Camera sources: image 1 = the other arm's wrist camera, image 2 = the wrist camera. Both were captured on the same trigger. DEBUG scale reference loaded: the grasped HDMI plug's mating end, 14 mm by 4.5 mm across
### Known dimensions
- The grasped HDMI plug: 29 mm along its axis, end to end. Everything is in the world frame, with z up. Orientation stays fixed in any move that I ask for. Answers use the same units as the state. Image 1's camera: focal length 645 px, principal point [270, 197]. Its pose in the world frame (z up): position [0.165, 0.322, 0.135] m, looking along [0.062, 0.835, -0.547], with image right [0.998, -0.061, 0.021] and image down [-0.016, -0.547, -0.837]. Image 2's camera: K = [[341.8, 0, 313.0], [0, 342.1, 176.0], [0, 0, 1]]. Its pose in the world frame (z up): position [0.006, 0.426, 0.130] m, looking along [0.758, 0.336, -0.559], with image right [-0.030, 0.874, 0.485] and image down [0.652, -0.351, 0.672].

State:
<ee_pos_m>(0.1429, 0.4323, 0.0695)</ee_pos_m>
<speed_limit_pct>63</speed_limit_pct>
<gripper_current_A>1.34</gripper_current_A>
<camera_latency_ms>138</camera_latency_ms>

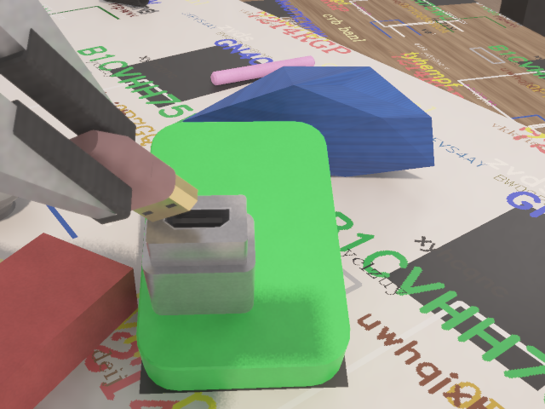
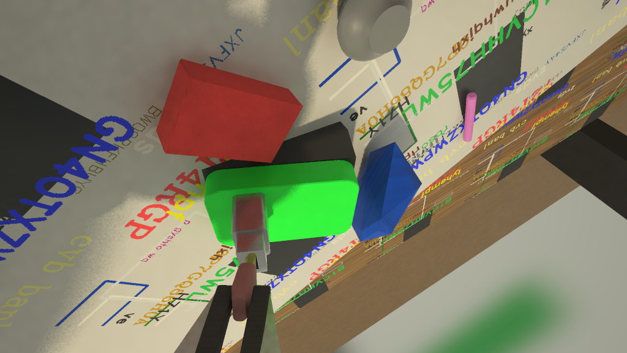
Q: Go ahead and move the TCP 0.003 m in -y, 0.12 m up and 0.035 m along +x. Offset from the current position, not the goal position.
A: (0.0350, -0.0030, 0.1200)

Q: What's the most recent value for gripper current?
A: 1.34 A
